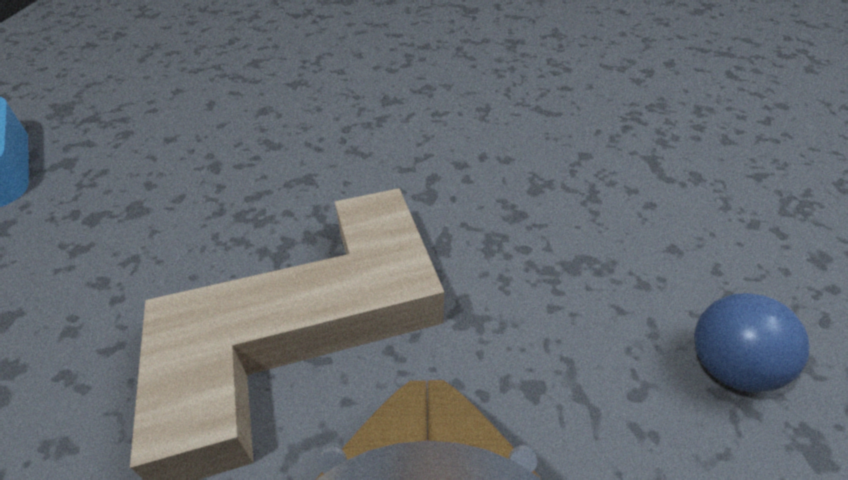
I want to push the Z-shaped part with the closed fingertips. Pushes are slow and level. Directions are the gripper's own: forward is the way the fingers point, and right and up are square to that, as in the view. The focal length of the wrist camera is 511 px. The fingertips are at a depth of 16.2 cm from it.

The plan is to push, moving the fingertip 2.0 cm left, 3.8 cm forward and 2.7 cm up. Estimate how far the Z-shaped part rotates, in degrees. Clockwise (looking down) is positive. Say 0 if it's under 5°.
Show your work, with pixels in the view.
The push goes from [427, 394] to [372, 281].
In the view, it goes mostly up.
The center of mass is at [300, 312].
The push's line passes right of the center of mass.
Pushing up, right of the center of mass, turns it counterclockwise.
Answer: -19

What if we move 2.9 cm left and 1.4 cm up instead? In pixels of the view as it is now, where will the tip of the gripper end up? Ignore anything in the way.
[332, 353]

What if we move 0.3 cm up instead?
[427, 385]

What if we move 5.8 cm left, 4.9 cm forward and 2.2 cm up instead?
[281, 286]
